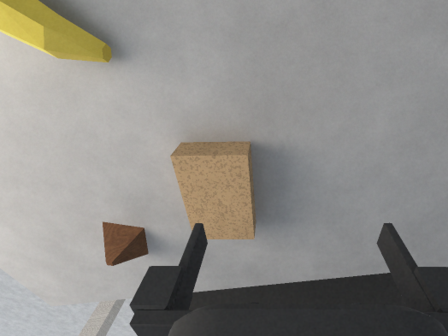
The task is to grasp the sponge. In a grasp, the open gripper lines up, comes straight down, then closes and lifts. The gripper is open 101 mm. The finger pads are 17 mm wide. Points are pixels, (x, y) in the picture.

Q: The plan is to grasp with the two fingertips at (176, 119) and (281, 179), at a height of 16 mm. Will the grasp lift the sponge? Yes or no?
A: No
